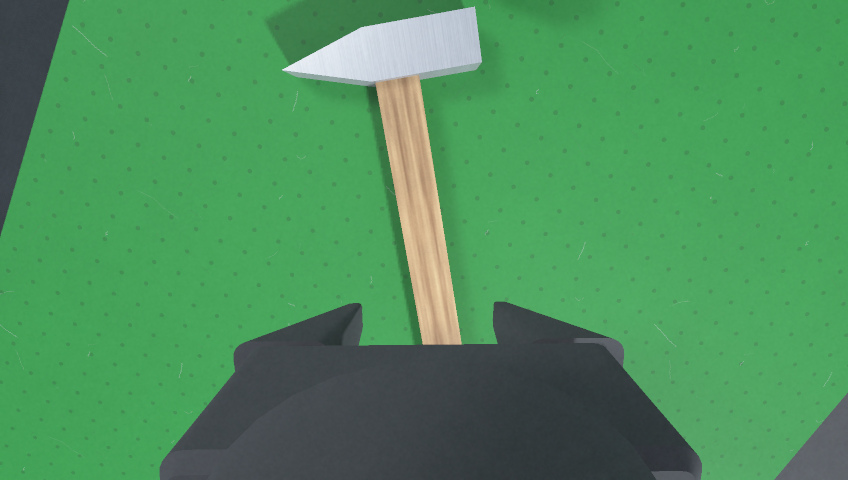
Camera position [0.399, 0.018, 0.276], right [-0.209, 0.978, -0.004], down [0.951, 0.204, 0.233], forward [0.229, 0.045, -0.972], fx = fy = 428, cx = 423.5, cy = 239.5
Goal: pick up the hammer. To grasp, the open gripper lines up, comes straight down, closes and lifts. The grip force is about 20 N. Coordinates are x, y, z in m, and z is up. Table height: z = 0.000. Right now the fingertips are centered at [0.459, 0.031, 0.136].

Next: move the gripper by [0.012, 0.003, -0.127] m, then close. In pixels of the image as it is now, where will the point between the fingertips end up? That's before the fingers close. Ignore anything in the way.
[427, 253]

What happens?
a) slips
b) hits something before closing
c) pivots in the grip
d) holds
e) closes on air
c
